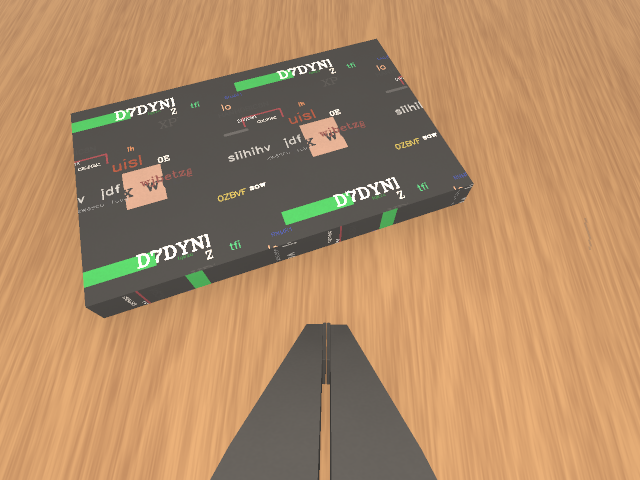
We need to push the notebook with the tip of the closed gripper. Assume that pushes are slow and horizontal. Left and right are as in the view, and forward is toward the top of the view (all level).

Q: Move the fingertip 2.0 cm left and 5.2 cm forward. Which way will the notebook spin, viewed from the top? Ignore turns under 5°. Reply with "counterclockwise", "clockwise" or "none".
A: none

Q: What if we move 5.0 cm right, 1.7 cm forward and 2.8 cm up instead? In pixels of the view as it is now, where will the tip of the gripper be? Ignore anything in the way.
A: (496, 252)
